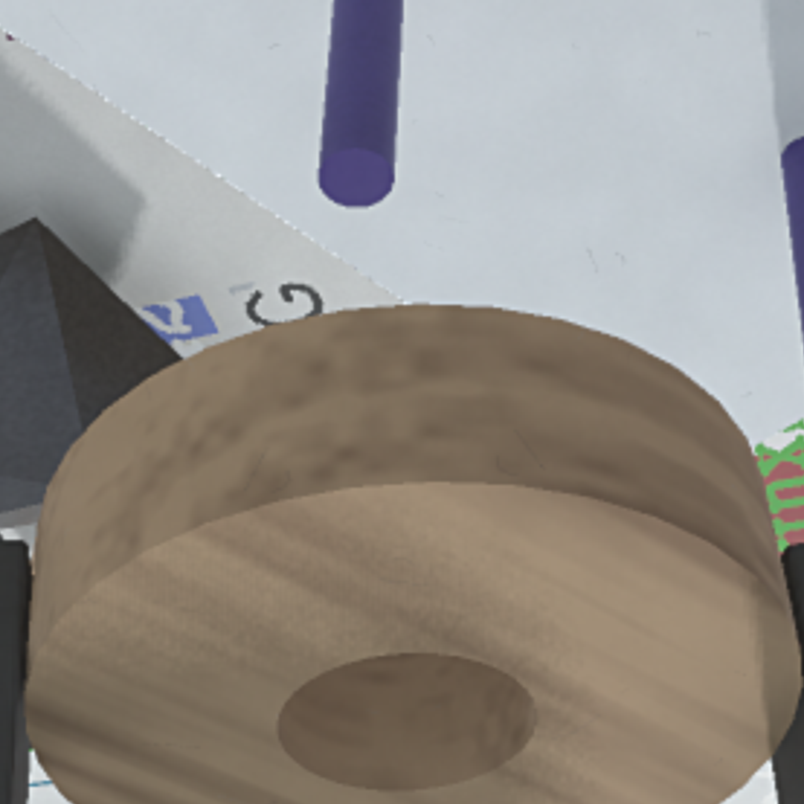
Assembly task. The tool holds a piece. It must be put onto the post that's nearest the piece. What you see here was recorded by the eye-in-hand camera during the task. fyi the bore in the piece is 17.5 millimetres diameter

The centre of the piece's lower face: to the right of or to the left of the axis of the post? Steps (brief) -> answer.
Leading end at [395, 557], post at [356, 178]
Gap along the axis ≈ 36.1 mm
Pushed straight on, it lands at [410, 213]
Its miss has a component of 56.3 px to the right
Scale that way ≈ 12.18 px/mm
Offset = 56.3 / 12.18 = 4.6 mm
Answer: Right
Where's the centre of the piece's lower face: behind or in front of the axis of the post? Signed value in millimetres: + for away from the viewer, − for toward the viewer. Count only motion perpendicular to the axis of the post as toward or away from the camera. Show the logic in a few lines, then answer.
Leading end at [395, 557], post at [356, 178]
Gap along the axis ≈ 36.1 mm
Pushed straight on, it lands at [410, 213]
Its miss has a component of 33.1 px away from the viewer
Scale that way ≈ 9.33 px/mm
Offset = 33.1 / 9.33 = 3.5 mm
Answer: 3.5
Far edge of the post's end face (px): [354, 208]
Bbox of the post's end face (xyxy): [317, 148, 394, 207]
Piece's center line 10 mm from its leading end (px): [402, 673]
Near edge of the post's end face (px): [357, 148]
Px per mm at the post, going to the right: 12.3
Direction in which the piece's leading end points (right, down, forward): [0.01, -0.82, 0.57]
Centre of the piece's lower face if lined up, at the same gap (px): [332, 524]
